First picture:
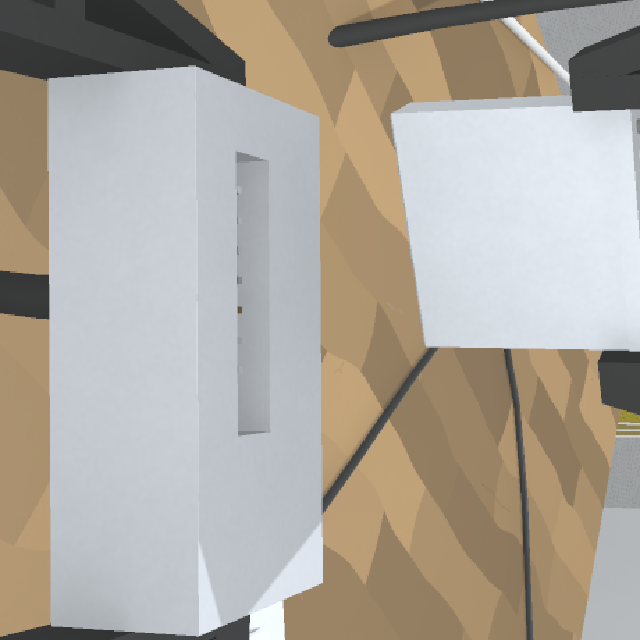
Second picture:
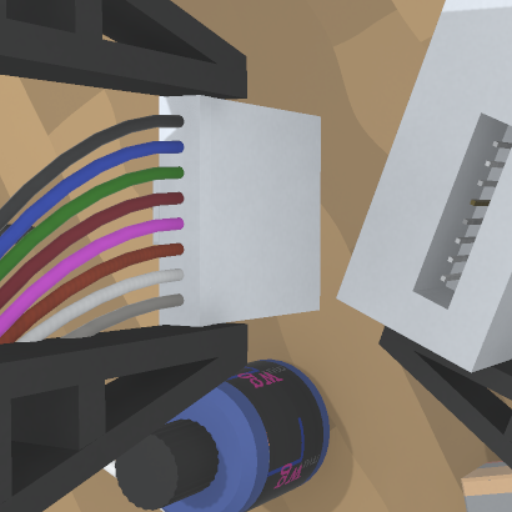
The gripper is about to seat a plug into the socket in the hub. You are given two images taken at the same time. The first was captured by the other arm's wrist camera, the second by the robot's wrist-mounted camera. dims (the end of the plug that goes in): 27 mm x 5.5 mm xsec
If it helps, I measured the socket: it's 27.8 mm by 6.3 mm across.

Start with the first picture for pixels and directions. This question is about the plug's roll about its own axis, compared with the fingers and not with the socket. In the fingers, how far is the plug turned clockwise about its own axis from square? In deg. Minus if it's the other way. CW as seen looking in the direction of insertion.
0

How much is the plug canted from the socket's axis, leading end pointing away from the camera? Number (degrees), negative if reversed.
1

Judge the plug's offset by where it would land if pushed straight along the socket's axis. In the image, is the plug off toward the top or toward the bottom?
Top

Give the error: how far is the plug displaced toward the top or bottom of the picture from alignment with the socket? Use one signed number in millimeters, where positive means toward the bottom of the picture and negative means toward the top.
-7 mm

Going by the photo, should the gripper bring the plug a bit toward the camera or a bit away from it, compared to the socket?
A bit toward the camera, 19 mm.

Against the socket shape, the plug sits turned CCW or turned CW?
CCW

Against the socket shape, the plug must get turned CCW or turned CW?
CW

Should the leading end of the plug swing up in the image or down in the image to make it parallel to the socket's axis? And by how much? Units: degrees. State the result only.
down, 1 degree

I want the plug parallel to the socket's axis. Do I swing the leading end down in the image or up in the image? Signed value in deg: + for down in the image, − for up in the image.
1
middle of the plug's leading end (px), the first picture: (415, 227)
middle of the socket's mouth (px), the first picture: (253, 294)
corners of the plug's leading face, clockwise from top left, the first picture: (388, 113), (407, 102), (440, 328), (423, 346)
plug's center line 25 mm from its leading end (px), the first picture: (633, 224)
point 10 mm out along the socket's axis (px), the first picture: (345, 292)
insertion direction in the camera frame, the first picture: [-0.96, 0.01, 0.27]
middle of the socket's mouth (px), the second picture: (464, 212)
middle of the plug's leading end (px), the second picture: (304, 213)
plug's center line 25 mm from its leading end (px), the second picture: (186, 211)
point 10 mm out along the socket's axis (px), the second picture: (431, 212)
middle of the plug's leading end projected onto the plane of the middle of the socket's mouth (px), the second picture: (343, 213)
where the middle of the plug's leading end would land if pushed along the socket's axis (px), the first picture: (335, 230)
